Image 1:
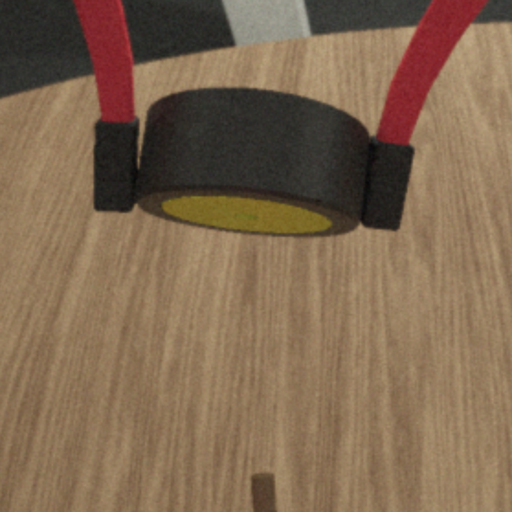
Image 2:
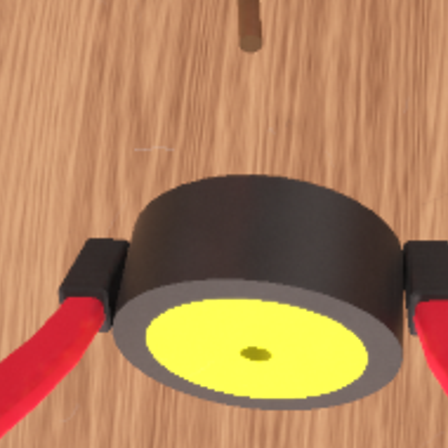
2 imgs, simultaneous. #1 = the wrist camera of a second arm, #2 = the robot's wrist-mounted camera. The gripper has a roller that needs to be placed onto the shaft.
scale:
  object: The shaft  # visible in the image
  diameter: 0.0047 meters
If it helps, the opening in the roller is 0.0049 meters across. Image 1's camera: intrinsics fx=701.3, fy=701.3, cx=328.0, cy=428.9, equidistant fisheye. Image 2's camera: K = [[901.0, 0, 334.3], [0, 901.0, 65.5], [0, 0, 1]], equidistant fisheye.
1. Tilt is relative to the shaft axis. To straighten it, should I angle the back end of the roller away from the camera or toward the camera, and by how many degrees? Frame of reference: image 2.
Toward the camera, 2.1 degrees

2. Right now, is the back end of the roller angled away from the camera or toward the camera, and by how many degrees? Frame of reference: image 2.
Away from the camera, 2.1 degrees

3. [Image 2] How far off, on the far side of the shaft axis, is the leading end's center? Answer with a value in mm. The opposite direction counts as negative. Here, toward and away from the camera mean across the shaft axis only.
0.0

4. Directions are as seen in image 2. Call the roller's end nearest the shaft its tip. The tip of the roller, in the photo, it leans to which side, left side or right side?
right

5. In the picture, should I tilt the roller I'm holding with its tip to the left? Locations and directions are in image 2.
Yes
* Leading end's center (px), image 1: [246, 216]
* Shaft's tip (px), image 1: [262, 475]
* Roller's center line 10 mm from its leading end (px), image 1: [252, 166]
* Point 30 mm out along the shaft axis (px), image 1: [254, 321]
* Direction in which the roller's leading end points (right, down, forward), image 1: [-0.11, 0.99, 0.10]
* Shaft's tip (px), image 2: [250, 44]
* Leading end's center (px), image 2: [267, 254]
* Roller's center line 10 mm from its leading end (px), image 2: [261, 308]
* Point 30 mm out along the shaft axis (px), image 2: [257, 158]
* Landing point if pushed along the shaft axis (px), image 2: [253, 44]
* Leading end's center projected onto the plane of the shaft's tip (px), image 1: [259, 475]
